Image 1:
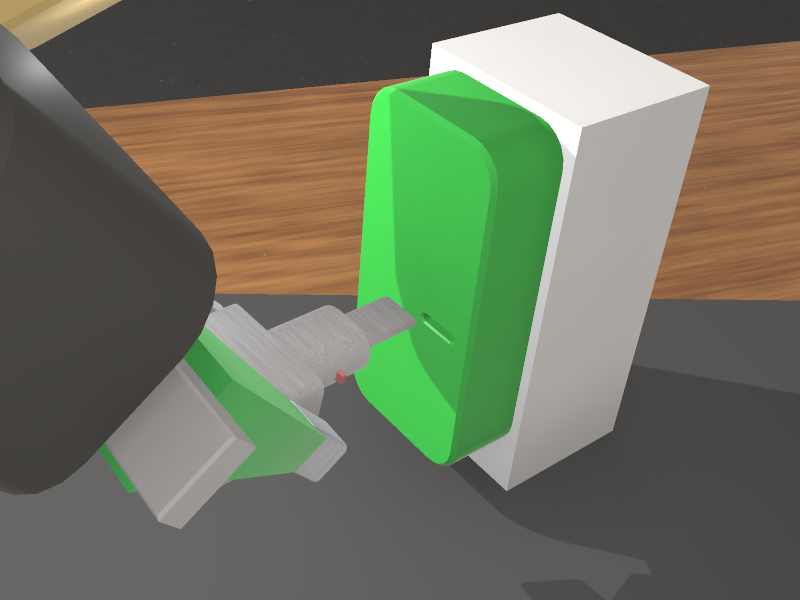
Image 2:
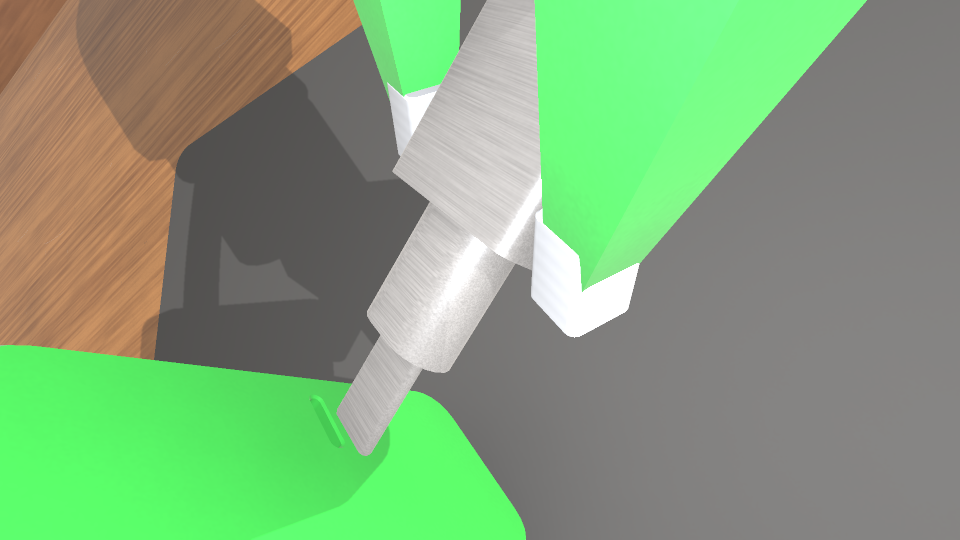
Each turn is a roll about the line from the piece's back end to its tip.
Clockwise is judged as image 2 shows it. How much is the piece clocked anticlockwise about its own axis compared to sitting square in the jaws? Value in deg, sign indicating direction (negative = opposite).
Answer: -2

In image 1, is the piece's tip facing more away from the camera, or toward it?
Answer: away
